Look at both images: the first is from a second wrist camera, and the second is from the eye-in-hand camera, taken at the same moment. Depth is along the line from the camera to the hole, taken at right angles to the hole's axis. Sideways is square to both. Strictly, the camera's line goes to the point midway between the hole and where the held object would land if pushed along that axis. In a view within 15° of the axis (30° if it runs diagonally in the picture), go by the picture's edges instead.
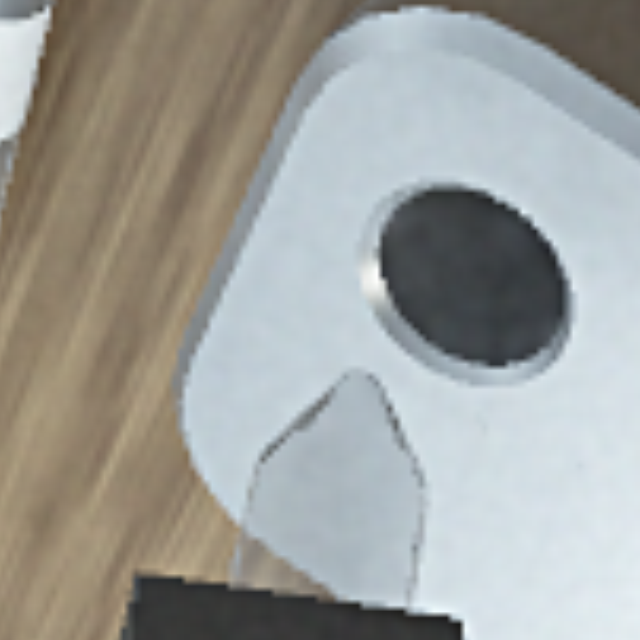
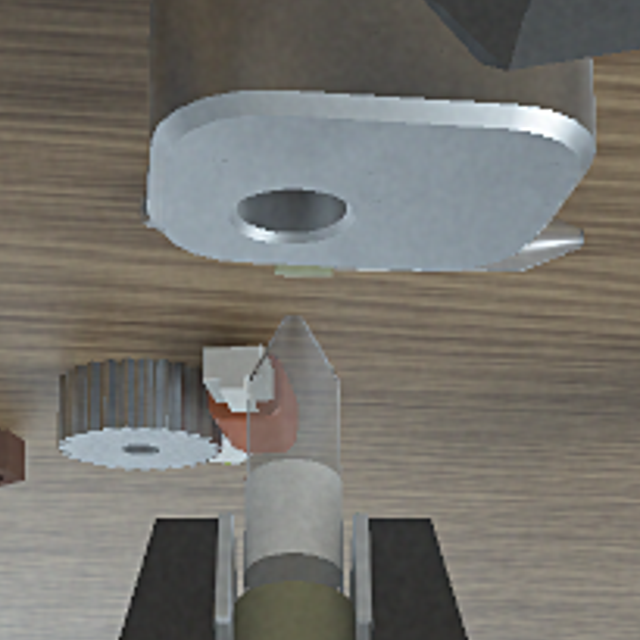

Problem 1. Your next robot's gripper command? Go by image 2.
Swing the gripped part's rear end 20° away from the viewer, pivoting on its tip. Move the gripped part 1.2 mm toward the viewer. Then slide it straight in.
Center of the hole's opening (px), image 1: x=464, y=286
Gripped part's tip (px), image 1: x=359, y=385
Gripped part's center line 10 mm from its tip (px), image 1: x=338, y=499
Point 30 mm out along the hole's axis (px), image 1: x=240, y=563
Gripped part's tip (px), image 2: x=293, y=321
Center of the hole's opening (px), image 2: x=291, y=217
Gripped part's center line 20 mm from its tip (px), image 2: x=293, y=463
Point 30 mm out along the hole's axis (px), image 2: x=293, y=464
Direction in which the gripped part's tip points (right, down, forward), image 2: [0.00, -0.87, 0.49]
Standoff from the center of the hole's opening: 12.4 mm
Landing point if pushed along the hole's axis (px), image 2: x=292, y=222
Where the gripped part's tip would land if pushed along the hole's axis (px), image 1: x=446, y=278
